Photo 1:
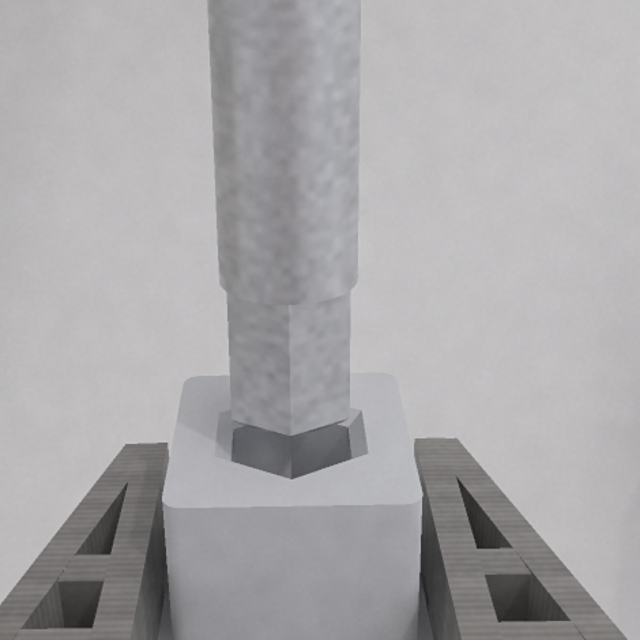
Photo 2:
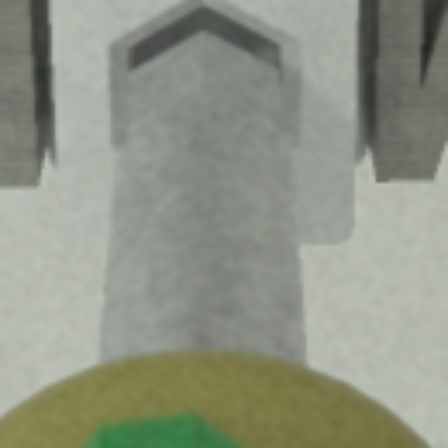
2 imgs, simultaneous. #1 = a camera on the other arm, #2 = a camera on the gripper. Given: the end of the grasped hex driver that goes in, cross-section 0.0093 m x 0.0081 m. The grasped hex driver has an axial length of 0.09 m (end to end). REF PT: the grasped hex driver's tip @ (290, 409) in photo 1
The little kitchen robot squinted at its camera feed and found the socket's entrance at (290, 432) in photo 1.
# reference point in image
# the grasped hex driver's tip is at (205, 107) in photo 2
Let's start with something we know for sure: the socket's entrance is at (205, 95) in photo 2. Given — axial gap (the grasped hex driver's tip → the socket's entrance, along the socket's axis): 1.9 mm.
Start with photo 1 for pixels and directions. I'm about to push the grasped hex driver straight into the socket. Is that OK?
Yes. It's lined up and straight, so push it straight in.
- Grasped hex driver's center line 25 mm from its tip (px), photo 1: (284, 51)
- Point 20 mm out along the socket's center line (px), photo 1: (285, 160)
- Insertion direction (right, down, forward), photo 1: [0.02, 0.93, 0.37]
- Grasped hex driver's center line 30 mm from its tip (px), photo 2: (202, 356)
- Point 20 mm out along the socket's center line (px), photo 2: (205, 244)
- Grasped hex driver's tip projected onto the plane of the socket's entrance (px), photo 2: (205, 95)
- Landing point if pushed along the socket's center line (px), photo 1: (290, 432)
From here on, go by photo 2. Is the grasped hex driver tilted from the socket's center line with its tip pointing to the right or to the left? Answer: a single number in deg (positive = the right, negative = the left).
0
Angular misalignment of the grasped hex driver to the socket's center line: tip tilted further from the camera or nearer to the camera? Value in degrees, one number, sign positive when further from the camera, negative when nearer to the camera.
0
